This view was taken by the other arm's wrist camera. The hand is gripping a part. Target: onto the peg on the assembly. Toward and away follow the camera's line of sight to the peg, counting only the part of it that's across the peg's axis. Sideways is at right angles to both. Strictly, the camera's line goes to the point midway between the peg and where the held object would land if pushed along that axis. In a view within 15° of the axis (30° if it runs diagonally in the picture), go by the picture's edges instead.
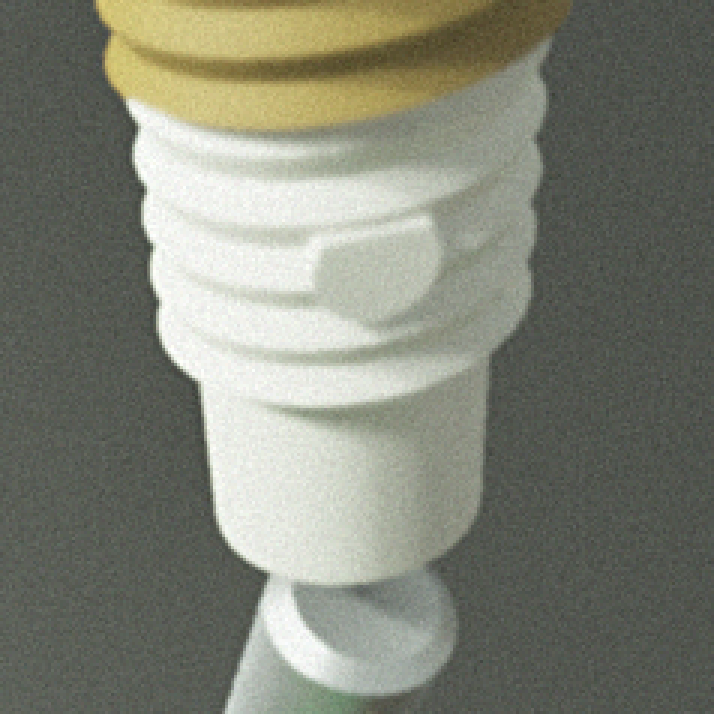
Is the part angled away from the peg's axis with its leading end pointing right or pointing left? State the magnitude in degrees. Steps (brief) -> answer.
Leading end at x=345, y=498
30 mm back along its center line: x=335, y=169
If it were straight, that would be at x=451, y=219
The difference has a component of 129.9 px left
At about 14.73 px/mm, that's 129.9 / 14.73 = 8.8 mm
Its upper end leans asin(8.8 / 30) = 17° that way, so its leading end points right
Answer: right, 17°
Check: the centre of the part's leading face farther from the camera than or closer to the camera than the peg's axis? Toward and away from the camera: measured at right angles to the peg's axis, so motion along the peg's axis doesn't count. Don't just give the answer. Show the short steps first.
Leading end at x=345, y=498, peg at x=365, y=599
Gap along the axis ≈ 7.7 mm
Pushed straight on, it lands at x=326, y=550
Its miss has a component of 32.1 px farther from the camera
Scale that way ≈ 8.94 px/mm
Offset = 32.1 / 8.94 = 3.6 mm
Answer: farther
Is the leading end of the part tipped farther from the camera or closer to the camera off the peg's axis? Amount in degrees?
closer, 7°
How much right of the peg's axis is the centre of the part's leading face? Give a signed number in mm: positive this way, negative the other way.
-4.9
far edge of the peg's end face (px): x=387, y=544
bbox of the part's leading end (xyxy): [218, 420, 479, 585]
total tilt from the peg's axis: 18°
